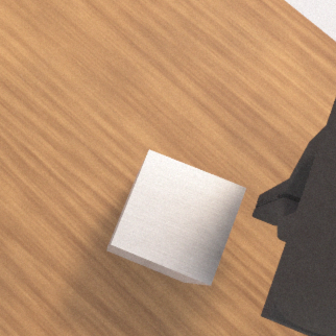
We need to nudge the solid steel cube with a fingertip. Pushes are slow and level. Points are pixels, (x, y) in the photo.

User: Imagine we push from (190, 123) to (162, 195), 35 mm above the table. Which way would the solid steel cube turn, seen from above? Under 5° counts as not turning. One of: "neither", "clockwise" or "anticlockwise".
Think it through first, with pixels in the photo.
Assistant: In the photo, it goes mostly down.
The center of mass is at (168, 222). Projected to the push's height, it's at (173, 219).
The push's line passes left of the center of mass.
Pushing down, left of the center of mass, turns it counterclockwise.
Answer: anticlockwise
